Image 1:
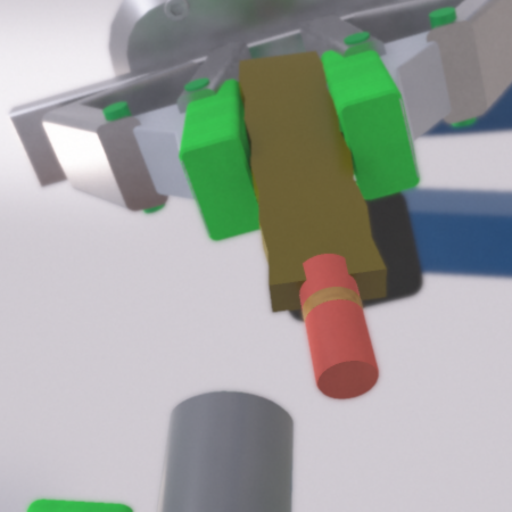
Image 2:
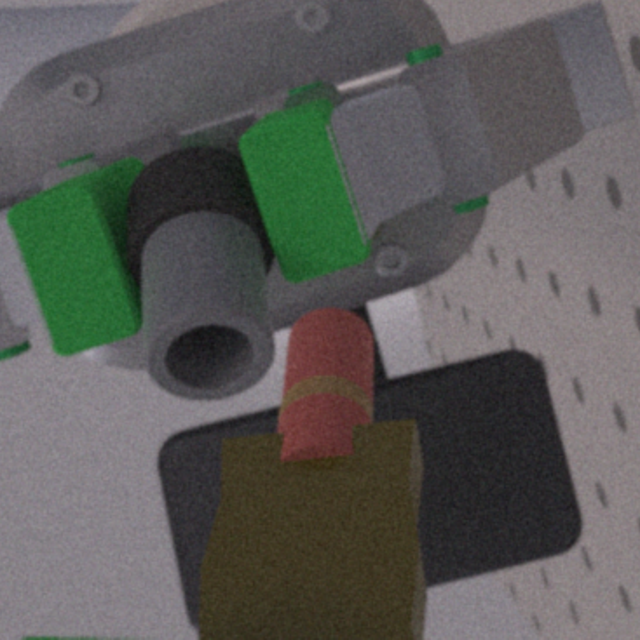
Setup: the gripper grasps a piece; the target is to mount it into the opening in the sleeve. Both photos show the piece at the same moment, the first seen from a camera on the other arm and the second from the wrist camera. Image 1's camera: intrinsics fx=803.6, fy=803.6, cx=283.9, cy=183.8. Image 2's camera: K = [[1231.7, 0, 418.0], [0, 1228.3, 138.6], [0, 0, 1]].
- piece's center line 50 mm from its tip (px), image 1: [292, 127]
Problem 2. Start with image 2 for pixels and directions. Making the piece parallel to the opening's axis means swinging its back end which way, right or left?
right
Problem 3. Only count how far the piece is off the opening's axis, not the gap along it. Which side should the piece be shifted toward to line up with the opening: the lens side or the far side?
the far side
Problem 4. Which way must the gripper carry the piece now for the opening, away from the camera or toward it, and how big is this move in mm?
Away from the camera, 8 mm.
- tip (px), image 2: [330, 339]
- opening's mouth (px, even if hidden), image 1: [232, 420]
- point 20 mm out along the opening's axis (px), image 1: [245, 261]
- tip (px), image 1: [348, 380]
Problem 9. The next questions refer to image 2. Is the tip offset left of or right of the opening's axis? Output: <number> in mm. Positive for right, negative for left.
11
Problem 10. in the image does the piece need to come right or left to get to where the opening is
left
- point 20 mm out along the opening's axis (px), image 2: [224, 530]
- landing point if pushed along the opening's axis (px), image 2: [318, 274]
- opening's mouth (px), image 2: [210, 358]
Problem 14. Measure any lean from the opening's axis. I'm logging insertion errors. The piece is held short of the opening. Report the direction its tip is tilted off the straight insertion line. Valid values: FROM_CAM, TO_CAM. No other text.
FROM_CAM
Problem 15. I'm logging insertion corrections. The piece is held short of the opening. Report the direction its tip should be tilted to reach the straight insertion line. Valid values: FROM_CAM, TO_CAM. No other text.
TO_CAM
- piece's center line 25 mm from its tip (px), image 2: [316, 568]
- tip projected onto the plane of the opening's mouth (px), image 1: [349, 454]
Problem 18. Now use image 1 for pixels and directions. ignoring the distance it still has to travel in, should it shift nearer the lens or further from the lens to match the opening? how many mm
nearer the lens, 7 mm
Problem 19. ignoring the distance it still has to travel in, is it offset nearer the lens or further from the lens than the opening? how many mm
further from the lens, 7 mm
